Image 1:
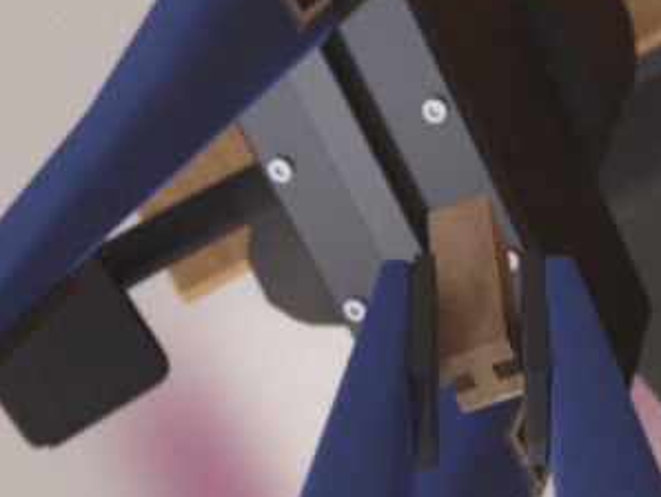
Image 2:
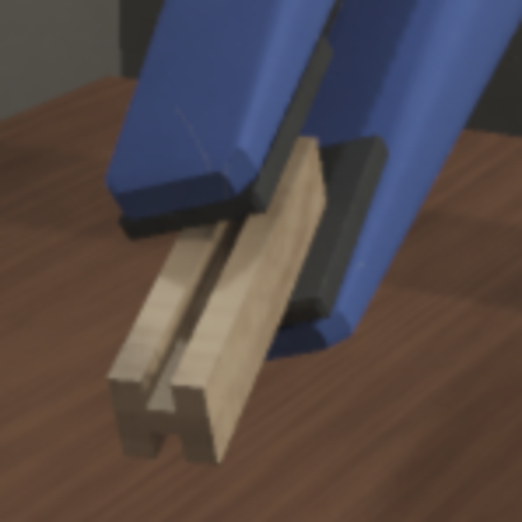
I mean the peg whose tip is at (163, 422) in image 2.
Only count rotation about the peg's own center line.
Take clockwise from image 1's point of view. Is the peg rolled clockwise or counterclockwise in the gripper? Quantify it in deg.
counterclockwise, 19°
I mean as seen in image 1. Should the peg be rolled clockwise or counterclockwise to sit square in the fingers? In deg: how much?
clockwise, 19°
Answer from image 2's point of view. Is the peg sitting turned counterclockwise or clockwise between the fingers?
clockwise
